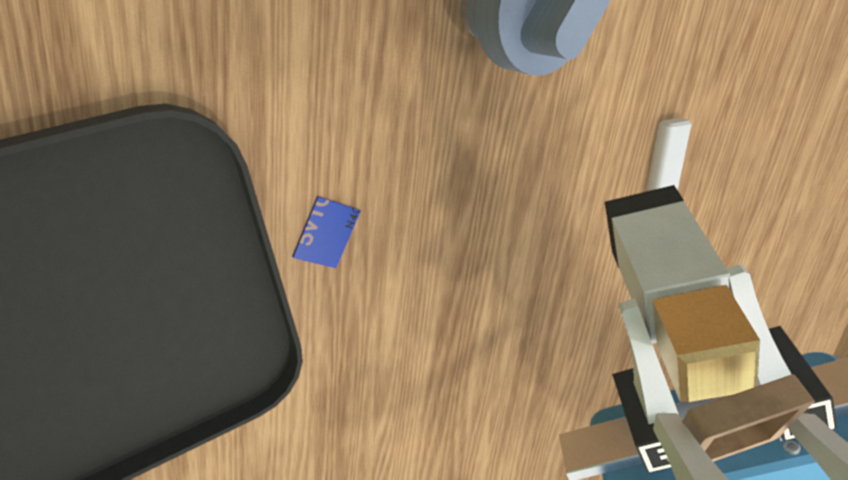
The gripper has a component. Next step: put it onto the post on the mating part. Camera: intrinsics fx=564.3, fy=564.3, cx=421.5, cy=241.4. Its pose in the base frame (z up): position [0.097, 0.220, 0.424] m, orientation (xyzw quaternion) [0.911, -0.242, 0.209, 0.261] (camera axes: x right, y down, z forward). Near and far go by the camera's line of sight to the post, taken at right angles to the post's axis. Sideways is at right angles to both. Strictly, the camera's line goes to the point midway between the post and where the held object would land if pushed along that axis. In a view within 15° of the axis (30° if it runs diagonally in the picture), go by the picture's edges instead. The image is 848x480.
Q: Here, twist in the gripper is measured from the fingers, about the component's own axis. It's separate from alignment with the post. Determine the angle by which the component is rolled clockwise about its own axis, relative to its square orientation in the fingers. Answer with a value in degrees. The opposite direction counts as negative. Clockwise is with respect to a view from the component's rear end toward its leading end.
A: -9
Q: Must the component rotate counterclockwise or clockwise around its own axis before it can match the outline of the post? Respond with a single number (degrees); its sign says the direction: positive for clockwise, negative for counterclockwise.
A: -7
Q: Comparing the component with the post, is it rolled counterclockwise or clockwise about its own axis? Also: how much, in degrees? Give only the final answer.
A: clockwise, 7 deg
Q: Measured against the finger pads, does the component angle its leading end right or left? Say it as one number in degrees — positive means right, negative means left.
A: -16
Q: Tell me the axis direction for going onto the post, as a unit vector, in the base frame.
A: [0.55, 0.00, -0.84]
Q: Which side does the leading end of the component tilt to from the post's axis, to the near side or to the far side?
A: near side
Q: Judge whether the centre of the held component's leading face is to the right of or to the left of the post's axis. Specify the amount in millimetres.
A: left, 2.7 mm
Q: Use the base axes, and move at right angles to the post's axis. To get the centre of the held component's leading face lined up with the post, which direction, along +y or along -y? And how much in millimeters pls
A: -y, 4.2 mm
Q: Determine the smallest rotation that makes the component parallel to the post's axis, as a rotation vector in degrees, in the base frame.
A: [-14, -12, -9]
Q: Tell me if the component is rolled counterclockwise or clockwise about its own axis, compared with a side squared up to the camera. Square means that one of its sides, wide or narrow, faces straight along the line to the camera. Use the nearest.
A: clockwise
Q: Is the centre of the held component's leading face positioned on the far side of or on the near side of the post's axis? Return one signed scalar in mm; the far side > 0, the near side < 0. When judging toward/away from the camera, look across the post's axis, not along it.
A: -5.0
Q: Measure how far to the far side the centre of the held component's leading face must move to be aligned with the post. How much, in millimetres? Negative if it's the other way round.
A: +5.0
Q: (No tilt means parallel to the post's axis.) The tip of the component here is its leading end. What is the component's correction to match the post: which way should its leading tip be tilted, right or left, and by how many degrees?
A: Right, 7 degrees
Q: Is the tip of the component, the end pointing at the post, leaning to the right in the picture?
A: No
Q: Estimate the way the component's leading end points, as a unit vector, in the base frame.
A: [0.35, 0.28, -0.89]
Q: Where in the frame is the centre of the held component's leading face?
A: (726, 412)
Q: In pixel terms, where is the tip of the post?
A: (720, 377)
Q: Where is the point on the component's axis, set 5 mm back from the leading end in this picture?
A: (738, 430)
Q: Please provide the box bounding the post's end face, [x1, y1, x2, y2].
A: [687, 351, 755, 401]
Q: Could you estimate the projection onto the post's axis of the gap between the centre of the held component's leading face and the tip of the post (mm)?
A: 13.6 mm
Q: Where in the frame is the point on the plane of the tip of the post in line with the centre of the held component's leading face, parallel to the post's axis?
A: (706, 371)
